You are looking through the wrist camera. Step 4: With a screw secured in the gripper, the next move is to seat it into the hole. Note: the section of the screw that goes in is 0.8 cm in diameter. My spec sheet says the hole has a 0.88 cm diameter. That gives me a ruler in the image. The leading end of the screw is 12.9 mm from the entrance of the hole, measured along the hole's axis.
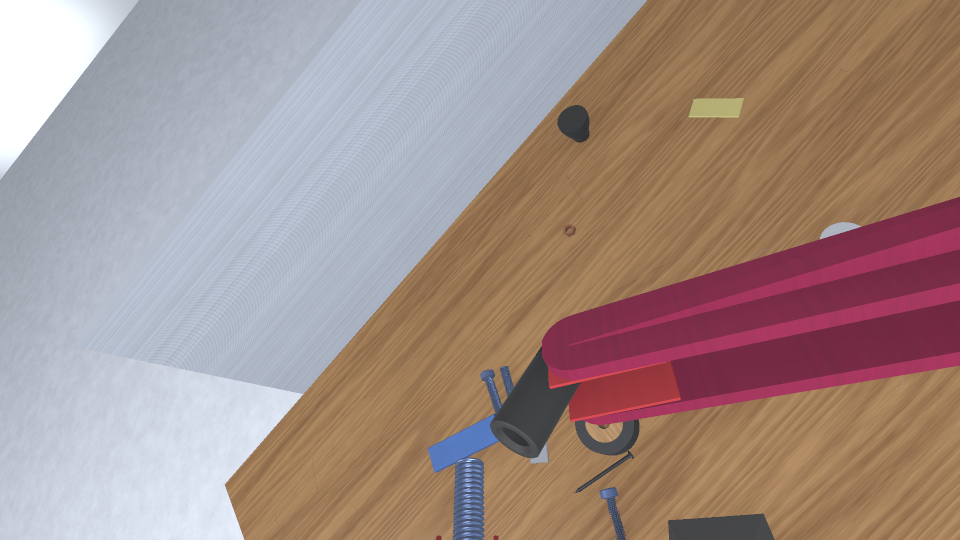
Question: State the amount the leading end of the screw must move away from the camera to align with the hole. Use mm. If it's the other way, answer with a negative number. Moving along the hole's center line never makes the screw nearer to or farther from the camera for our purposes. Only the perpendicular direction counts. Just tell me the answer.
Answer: 2.0

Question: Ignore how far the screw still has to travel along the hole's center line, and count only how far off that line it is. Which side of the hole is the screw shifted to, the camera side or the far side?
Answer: The camera side, 2.0 mm.

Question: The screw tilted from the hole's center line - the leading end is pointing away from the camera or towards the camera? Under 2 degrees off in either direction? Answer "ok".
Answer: away

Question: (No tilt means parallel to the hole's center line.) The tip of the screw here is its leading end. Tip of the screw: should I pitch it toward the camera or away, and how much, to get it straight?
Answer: Toward, 8°

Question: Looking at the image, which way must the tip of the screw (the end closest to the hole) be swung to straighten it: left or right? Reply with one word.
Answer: right

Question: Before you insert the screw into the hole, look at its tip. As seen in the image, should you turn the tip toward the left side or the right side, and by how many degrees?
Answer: The right side, 32 degrees

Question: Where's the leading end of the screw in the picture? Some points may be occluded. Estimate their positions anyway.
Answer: [469, 462]

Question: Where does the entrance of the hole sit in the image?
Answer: [513, 440]

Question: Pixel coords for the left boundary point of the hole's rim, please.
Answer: [500, 431]

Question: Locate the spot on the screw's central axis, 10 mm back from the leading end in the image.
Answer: [469, 501]

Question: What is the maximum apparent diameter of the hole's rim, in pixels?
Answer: 32 px

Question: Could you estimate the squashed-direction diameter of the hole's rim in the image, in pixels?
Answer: 11 px

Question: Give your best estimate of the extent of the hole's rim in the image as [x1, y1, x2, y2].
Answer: [500, 430, 527, 450]

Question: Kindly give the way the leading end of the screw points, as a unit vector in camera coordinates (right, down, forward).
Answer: [0.01, -0.75, 0.66]

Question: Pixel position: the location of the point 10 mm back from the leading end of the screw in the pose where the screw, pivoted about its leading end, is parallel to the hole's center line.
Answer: [448, 495]

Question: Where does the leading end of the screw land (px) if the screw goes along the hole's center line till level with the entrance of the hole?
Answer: [494, 424]
